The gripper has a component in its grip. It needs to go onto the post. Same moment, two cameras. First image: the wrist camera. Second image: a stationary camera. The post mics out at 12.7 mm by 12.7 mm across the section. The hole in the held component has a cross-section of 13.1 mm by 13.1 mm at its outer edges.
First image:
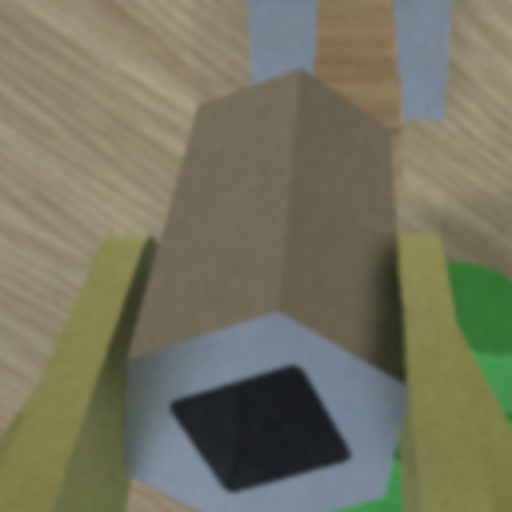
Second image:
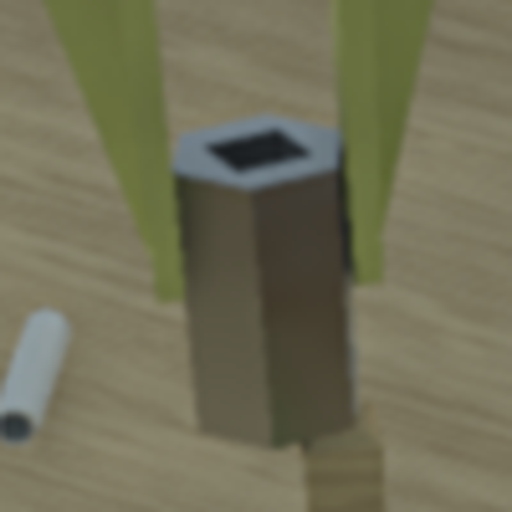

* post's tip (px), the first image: [357, 172]
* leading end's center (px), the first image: [288, 162]
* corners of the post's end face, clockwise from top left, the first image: [317, 140], [396, 140], [394, 203], [318, 203]
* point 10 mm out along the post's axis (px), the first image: [357, 219]
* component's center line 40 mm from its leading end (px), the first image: [266, 389]
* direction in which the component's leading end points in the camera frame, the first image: [0.00, -0.47, 0.88]
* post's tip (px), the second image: [338, 420]
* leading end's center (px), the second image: [279, 410]
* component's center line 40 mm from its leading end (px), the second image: [260, 181]
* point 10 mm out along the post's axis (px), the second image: [334, 365]
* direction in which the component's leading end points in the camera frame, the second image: [0.00, 0.88, 0.48]
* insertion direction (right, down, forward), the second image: [-0.01, 0.86, 0.51]
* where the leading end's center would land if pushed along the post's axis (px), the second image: [280, 417]
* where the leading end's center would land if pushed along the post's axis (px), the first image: [288, 156]
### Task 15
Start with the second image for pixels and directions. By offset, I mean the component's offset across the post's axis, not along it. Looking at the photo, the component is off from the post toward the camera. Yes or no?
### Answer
No
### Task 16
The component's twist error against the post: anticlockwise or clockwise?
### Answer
The twist error is anticlockwise.
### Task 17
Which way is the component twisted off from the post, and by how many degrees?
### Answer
Counterclockwise, 22°
